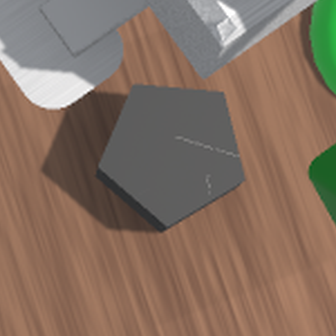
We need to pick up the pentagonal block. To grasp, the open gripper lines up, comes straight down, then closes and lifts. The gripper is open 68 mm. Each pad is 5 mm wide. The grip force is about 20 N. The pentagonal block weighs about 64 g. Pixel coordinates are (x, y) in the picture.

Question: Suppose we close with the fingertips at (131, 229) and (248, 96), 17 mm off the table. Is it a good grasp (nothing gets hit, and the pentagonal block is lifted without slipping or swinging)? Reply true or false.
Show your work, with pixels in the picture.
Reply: Way in: clear.
The fingers overlap it by 19 mm from their tips.
Width at the pads: 48 mm
Once gripped, the pads press on it about 20° from head-on.
Weight: about 64 g
Center of mass: (170, 155), 8 mm horizontally from the middle of where it's gripped
The pads can hold that.
Answer: true
